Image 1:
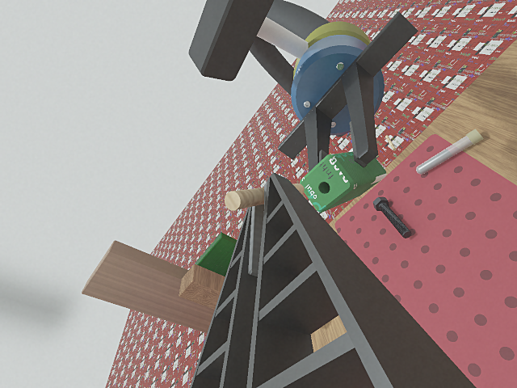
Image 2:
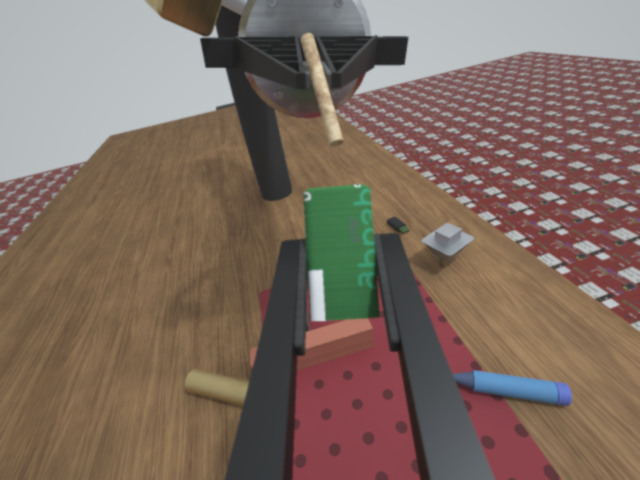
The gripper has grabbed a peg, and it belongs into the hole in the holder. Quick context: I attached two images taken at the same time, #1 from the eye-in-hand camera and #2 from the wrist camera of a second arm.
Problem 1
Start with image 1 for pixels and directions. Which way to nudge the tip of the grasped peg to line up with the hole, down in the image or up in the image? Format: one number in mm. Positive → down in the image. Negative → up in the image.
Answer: 2.1
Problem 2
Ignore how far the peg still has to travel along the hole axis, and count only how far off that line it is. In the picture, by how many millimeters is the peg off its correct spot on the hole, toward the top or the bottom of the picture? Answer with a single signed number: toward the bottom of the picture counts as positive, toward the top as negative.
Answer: -2.1 mm
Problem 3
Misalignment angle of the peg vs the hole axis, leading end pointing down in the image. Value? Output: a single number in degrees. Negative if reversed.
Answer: 2
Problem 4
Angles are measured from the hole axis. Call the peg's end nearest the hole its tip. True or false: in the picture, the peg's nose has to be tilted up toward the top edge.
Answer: True
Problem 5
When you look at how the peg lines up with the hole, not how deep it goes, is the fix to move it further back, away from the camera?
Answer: No
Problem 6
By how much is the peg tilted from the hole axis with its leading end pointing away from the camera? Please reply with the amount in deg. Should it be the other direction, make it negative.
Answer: 11
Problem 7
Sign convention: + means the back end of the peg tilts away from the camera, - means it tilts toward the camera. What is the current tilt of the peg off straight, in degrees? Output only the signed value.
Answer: -11
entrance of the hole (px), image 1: (324,187)
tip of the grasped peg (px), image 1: (298,189)
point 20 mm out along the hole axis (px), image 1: (297,196)
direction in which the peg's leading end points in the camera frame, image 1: [0.49, -0.07, 0.87]
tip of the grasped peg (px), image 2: (336,143)
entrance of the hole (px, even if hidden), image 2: (338,192)
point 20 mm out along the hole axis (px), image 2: (334,136)
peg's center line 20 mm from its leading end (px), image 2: (321,90)
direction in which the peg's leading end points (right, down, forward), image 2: [0.25, 0.96, -0.16]
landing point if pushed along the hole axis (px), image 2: (339,190)
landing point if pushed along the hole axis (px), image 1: (320,183)
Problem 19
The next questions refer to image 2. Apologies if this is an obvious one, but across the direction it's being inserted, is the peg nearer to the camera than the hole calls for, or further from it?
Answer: nearer
